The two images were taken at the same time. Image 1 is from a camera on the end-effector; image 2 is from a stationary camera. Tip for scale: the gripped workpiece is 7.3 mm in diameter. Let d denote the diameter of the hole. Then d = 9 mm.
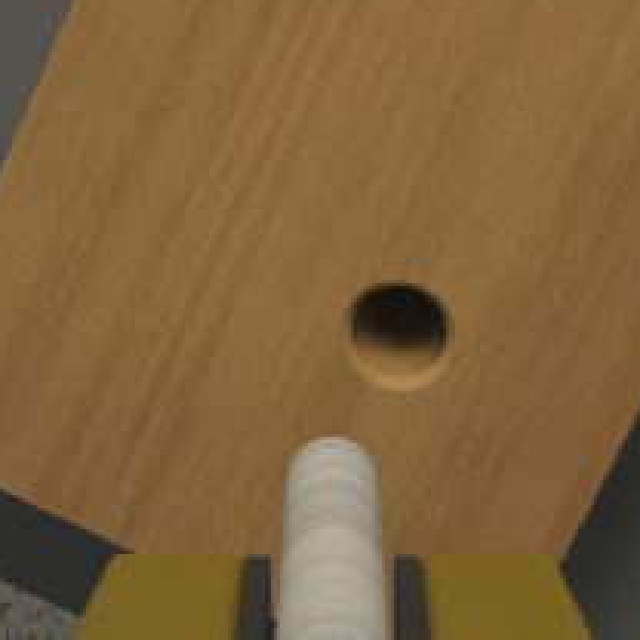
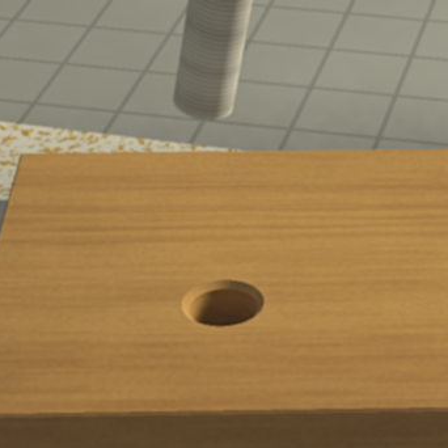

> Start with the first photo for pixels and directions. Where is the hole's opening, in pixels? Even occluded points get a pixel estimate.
(398, 335)
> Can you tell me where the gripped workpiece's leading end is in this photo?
(332, 483)
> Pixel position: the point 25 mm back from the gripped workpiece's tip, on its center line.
(332, 609)
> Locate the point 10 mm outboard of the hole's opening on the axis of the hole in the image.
(388, 385)
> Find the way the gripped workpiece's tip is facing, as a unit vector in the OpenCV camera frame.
[0.00, 0.00, 1.00]
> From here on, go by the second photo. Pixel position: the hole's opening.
(223, 302)
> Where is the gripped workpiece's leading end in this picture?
(202, 103)
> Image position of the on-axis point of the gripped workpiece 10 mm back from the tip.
(215, 31)
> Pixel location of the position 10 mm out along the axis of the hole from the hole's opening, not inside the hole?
(218, 237)
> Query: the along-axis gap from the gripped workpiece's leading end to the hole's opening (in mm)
27.6 mm
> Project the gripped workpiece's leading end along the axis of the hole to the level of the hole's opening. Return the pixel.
(216, 291)
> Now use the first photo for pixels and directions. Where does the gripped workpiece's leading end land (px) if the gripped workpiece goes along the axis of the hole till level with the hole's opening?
(368, 333)
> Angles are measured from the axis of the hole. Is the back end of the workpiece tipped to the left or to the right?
right
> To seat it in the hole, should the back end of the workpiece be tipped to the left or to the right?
left
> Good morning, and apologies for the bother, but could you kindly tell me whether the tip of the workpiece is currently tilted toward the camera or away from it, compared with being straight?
Away
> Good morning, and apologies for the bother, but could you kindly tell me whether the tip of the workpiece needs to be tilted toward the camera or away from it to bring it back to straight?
Toward
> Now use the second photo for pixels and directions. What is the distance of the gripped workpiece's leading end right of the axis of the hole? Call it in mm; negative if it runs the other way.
-0.8
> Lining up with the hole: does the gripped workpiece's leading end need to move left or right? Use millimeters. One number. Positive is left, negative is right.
-0.8
